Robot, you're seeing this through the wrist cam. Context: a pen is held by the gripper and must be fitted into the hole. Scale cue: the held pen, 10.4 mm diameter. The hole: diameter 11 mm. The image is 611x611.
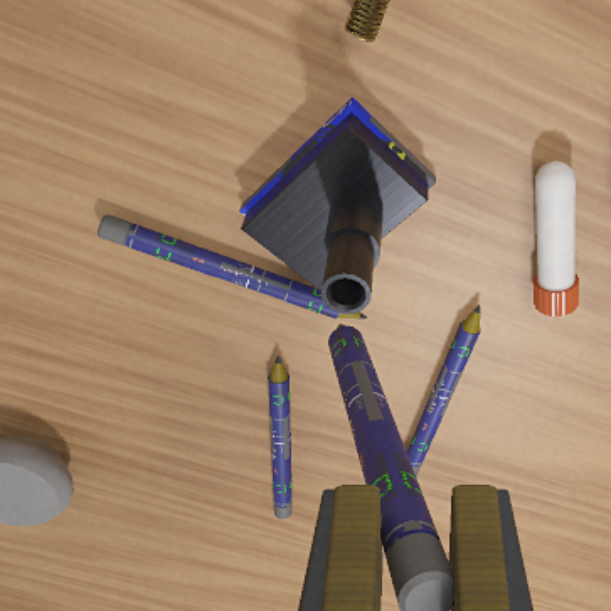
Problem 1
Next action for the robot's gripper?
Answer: Swing the pen's back end 9.8° to the left and 17.8° away from the viewer, pivoting on its leading end. Shift the pen 1 mm to the right and 1 mm toward the viewer. Then slide it straight in.
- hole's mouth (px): (346, 294)
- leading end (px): (340, 325)
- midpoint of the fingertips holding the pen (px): (415, 526)
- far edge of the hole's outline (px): (344, 307)
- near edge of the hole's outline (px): (347, 280)
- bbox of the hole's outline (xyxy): [329, 280, 362, 307]
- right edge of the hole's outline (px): (362, 296)
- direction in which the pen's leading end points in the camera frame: [-0.22, -0.35, 0.91]

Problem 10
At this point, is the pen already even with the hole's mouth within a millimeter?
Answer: no
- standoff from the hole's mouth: 15 mm
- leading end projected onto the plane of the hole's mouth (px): (344, 295)
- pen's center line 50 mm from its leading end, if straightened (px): (324, 446)
